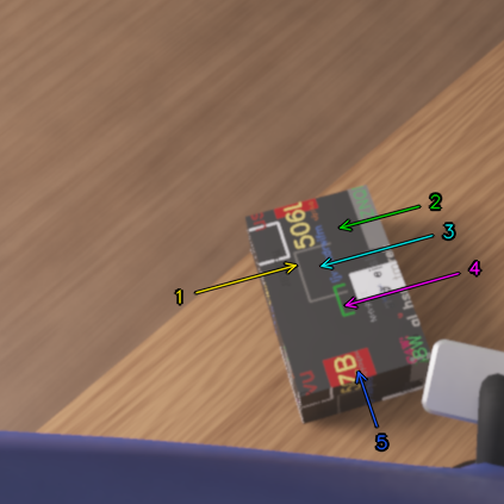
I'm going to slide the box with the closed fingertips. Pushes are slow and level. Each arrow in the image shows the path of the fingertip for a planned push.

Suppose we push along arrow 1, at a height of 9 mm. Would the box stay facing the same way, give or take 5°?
No
